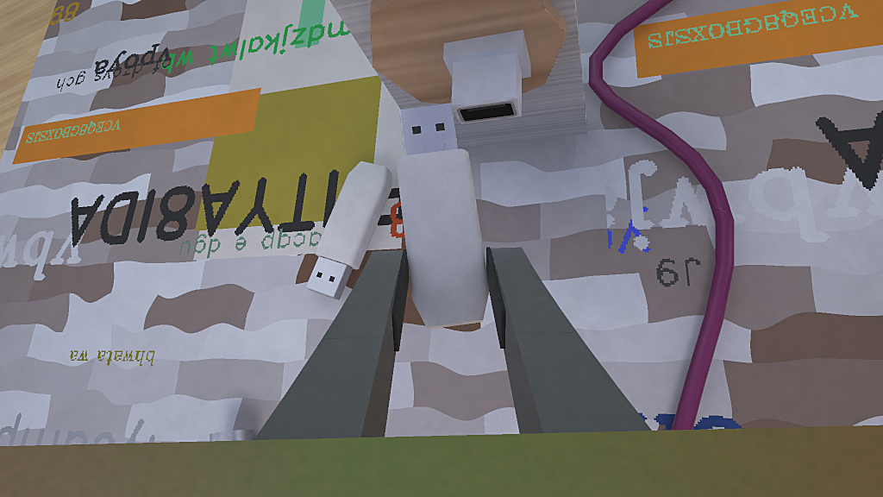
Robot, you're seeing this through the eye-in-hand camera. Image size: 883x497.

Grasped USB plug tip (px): [425, 110]
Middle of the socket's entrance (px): [486, 112]
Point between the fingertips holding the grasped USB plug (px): [447, 263]
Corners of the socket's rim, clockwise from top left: [459, 109], [510, 102], [514, 114], [464, 121]
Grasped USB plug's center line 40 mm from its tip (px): [448, 280]
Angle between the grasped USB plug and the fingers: 57°
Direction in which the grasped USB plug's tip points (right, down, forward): [-0.13, -0.97, 0.23]
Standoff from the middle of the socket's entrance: 5 mm

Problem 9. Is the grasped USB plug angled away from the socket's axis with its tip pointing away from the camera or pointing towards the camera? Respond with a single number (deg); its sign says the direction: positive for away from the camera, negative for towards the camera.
-6

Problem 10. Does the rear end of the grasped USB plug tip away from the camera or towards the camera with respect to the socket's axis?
Away

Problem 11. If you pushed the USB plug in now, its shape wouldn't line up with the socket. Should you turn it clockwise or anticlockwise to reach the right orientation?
Turn it anticlockwise.

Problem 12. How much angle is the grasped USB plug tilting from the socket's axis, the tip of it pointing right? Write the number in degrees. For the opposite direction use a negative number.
-10

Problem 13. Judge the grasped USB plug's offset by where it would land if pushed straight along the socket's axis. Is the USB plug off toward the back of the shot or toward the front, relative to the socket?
Toward the front

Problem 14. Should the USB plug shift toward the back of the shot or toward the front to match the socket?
Toward the back

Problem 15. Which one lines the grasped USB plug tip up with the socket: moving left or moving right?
Right

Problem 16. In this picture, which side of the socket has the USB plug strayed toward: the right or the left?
It has strayed toward the left.
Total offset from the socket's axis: 16 mm
